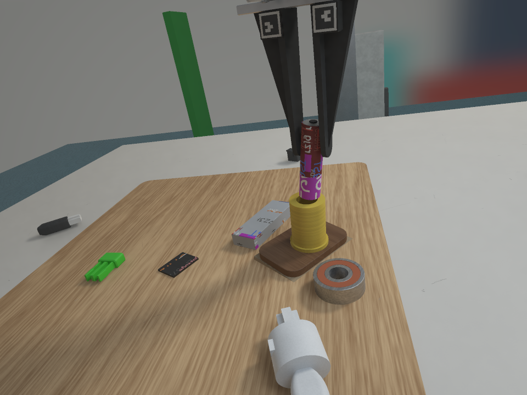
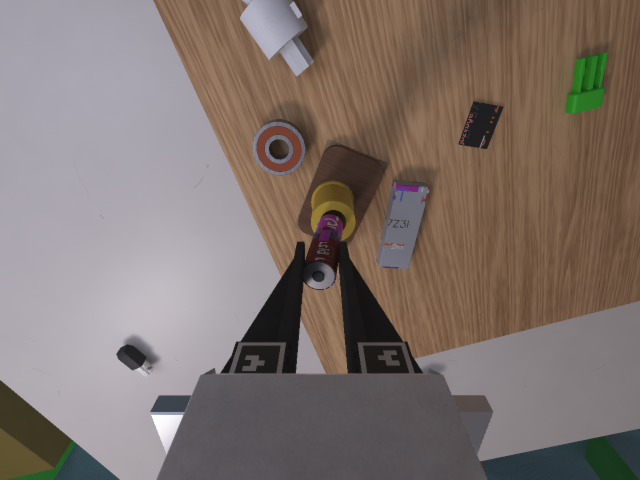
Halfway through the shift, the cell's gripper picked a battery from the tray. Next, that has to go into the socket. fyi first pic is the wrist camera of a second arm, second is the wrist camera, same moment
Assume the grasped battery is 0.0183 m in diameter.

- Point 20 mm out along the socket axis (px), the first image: (305, 178)
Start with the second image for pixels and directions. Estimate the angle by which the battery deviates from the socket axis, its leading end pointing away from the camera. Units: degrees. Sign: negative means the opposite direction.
0
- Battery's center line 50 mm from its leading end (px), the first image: (312, 140)
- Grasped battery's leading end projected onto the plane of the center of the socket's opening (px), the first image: (309, 198)
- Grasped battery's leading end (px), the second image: (330, 226)
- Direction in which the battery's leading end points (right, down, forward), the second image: [0.12, -0.45, 0.88]
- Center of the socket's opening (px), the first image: (306, 199)
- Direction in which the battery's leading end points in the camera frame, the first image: [0.02, 0.85, 0.52]
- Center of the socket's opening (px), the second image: (333, 222)
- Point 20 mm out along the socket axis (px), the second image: (333, 234)
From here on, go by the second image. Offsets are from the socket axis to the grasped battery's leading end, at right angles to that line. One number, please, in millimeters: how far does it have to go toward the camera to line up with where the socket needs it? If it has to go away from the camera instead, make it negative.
+1 mm
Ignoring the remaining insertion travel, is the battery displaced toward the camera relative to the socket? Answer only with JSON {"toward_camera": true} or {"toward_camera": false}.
{"toward_camera": false}
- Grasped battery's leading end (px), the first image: (309, 194)
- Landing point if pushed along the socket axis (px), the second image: (330, 224)
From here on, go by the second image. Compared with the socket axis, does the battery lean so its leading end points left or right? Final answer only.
Right
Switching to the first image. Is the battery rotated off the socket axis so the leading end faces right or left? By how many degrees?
Left, 5°
